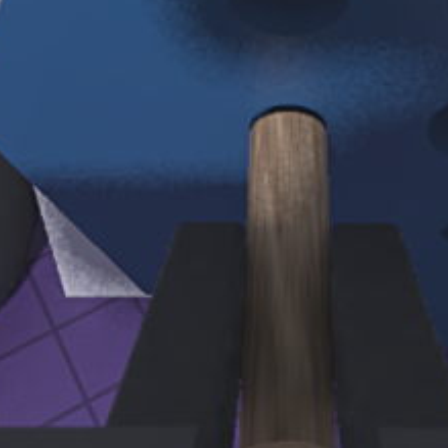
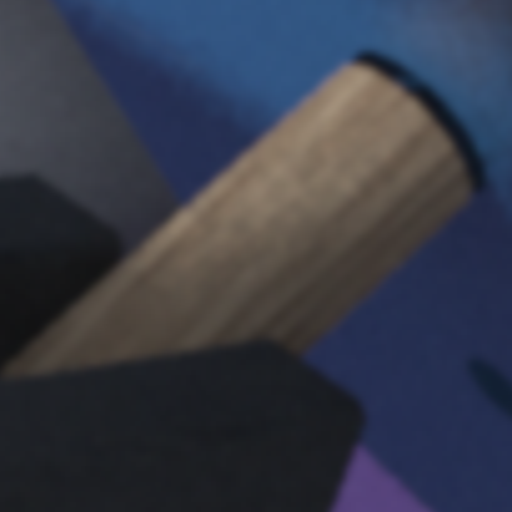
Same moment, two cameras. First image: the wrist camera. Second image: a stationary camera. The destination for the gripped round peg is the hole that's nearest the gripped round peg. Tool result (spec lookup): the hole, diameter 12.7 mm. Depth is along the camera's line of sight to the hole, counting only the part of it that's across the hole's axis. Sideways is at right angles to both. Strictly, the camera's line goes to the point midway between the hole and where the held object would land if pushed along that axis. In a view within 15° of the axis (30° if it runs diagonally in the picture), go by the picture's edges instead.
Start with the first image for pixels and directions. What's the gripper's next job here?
It's lined up and straight, so guide it straight in.

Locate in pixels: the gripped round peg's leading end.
x=288, y=135

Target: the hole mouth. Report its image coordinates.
x=288, y=128

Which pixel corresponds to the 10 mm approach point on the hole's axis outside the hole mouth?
x=288, y=179

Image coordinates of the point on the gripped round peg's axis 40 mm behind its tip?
x=287, y=377

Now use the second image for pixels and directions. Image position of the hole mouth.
x=418, y=122

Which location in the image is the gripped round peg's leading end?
x=403, y=136

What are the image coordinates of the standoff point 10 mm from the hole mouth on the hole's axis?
x=314, y=218

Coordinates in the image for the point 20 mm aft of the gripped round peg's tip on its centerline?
x=188, y=332

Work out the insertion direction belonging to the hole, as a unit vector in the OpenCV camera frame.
[0.60, -0.60, 0.52]

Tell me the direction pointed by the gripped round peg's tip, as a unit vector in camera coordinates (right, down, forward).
[0.60, -0.60, 0.52]

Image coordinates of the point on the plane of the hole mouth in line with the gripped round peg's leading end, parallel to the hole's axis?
x=419, y=122

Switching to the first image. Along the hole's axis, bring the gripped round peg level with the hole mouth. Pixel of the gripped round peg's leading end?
x=288, y=128
